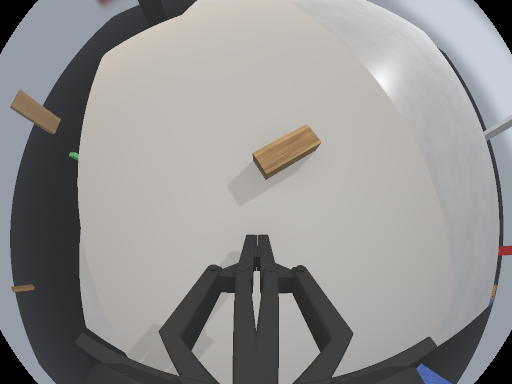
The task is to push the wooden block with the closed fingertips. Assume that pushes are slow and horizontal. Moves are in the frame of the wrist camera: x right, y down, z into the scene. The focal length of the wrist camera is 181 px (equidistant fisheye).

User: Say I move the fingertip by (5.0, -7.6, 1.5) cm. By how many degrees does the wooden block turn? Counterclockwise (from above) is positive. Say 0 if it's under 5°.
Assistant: 14

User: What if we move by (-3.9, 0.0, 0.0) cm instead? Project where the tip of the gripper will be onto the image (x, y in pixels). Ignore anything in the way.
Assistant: (207, 240)
